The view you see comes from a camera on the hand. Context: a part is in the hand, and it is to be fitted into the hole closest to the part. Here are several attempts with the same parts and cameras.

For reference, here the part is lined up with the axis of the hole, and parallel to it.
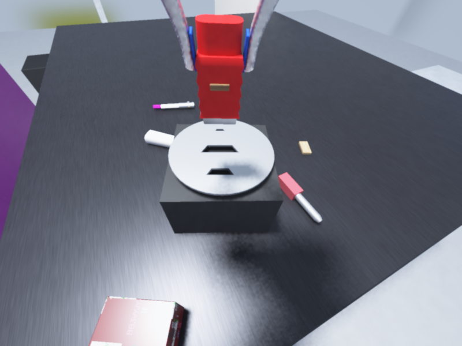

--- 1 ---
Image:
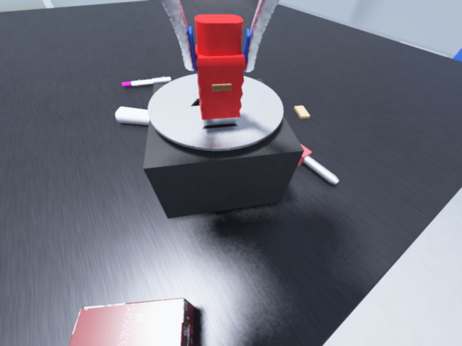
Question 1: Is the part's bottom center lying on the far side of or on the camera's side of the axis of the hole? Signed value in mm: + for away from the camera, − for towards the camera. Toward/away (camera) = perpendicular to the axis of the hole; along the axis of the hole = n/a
0.0
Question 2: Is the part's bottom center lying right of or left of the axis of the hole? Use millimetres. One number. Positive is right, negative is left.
0.0
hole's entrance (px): (219, 123)
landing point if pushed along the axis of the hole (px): (219, 123)
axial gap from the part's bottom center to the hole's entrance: 2.1 mm

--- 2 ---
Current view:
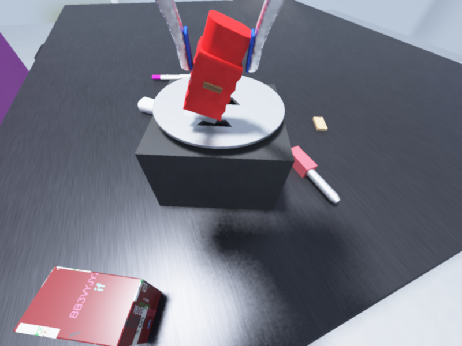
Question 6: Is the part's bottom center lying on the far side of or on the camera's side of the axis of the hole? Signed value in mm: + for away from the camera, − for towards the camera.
-0.3
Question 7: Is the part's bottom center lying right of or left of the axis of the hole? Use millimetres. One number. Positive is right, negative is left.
-11.6
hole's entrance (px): (214, 122)
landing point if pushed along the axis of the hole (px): (200, 123)
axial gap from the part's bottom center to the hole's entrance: 6.6 mm

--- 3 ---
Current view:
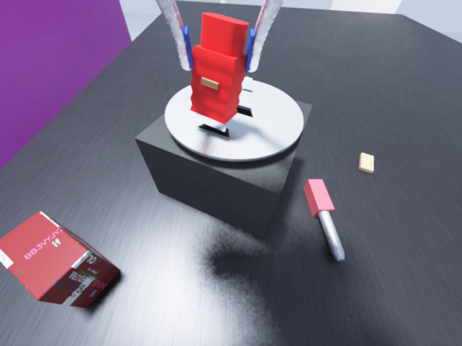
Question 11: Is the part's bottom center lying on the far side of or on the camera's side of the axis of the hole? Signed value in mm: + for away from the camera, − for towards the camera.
0.8
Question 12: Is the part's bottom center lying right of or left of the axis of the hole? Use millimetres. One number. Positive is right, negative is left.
-2.0
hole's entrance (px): (215, 128)
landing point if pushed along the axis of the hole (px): (212, 128)
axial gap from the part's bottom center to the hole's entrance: 3.7 mm

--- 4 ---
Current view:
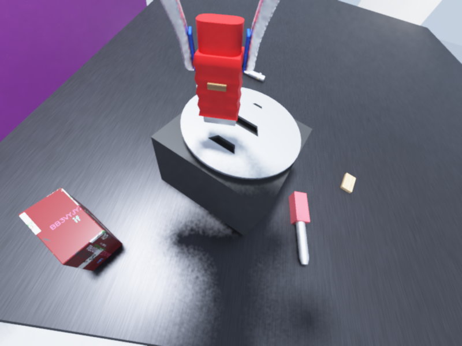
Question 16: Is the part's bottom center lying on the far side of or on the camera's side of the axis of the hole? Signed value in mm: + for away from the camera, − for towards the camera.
0.3
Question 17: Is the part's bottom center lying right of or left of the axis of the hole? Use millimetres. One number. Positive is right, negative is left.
-6.4
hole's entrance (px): (223, 142)
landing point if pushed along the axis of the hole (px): (216, 141)
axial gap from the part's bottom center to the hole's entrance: 23.7 mm

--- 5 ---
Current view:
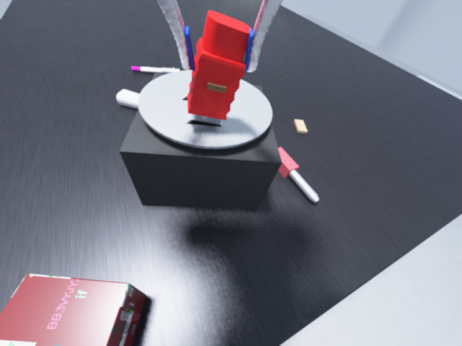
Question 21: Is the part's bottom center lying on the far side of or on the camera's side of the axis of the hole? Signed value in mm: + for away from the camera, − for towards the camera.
-2.3
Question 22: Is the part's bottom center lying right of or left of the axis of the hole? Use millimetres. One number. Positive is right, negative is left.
-0.9
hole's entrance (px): (204, 121)
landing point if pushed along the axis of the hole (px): (203, 123)
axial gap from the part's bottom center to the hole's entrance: 4.4 mm

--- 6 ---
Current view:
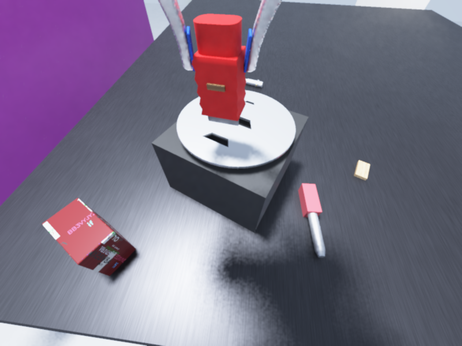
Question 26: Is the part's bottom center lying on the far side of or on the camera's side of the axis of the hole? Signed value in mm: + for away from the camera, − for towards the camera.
-9.3
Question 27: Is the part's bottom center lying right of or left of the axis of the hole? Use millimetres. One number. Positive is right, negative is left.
6.6
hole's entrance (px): (217, 138)
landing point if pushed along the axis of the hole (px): (224, 145)
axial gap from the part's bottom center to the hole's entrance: 27.5 mm
